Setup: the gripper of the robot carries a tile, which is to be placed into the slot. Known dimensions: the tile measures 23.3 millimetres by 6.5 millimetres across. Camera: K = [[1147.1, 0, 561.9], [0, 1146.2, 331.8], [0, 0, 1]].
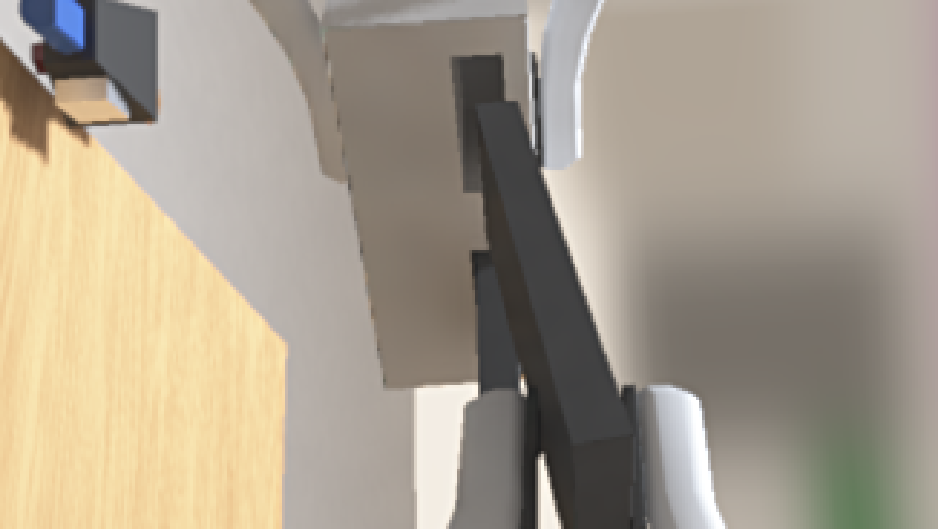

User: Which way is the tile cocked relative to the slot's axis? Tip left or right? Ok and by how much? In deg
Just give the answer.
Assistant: left, 7 degrees

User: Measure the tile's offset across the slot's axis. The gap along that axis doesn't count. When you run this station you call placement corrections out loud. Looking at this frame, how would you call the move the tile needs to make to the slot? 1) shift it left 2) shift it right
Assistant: 1

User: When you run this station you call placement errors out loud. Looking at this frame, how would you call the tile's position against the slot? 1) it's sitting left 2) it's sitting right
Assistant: 2

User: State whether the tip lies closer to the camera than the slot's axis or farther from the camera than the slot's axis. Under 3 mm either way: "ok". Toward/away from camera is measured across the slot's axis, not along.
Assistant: ok

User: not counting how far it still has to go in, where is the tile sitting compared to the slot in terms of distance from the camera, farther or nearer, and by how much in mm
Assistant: farther, 1.8 mm
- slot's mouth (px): (482, 126)
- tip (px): (500, 168)
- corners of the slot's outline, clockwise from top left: (449, 56), (502, 53), (512, 190), (463, 193)
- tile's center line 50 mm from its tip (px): (560, 371)
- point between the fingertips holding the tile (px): (581, 398)
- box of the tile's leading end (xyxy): [474, 99, 524, 233]
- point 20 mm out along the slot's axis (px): (484, 191)
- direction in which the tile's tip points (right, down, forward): [-0.19, -0.61, 0.77]
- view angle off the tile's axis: 31 degrees
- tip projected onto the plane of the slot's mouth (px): (498, 135)
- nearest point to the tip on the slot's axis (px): (483, 159)
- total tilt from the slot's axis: 7 degrees
